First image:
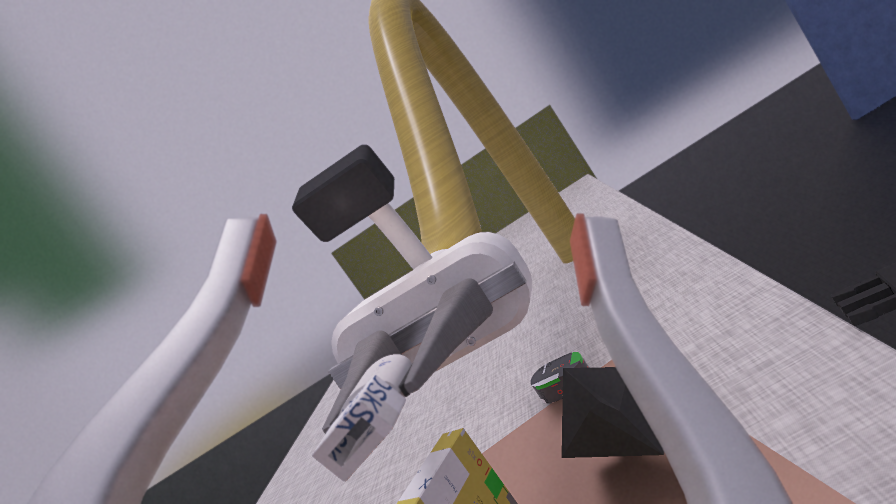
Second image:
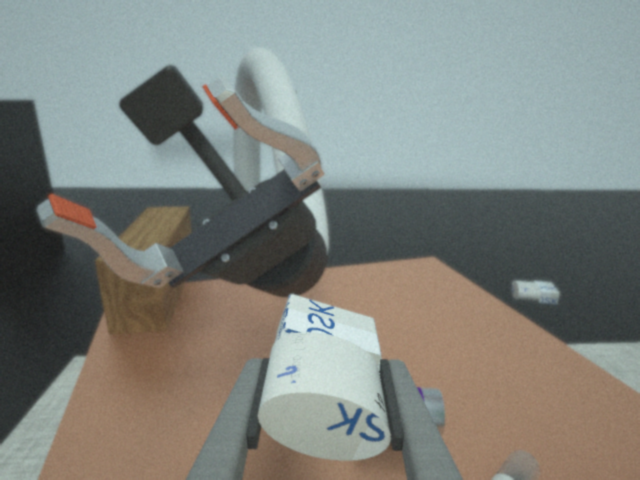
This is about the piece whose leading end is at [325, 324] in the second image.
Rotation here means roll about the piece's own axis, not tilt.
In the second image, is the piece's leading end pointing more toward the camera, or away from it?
Away
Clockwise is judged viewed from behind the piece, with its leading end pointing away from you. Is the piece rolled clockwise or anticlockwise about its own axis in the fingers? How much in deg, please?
18 deg clockwise
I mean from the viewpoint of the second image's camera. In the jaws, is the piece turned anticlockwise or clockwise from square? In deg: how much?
18 deg clockwise
